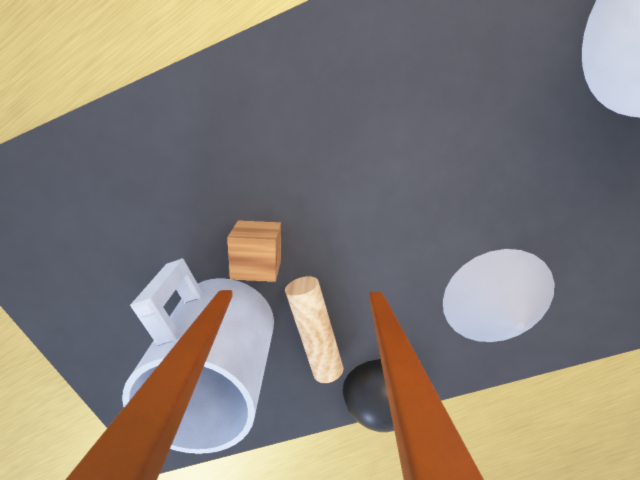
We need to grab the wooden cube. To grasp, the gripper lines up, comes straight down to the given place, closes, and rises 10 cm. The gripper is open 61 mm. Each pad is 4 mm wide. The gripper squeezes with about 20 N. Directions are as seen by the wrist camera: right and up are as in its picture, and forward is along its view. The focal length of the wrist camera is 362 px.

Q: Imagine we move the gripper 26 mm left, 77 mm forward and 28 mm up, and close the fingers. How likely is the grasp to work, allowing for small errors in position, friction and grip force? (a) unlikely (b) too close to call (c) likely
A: c
